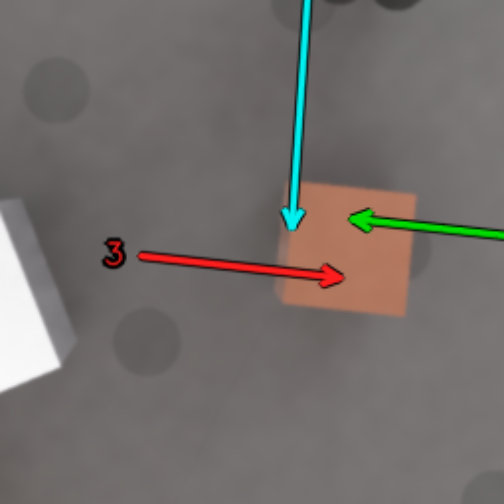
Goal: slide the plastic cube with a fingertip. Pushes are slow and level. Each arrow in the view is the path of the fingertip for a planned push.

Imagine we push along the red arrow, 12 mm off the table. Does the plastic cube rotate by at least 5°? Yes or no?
Yes
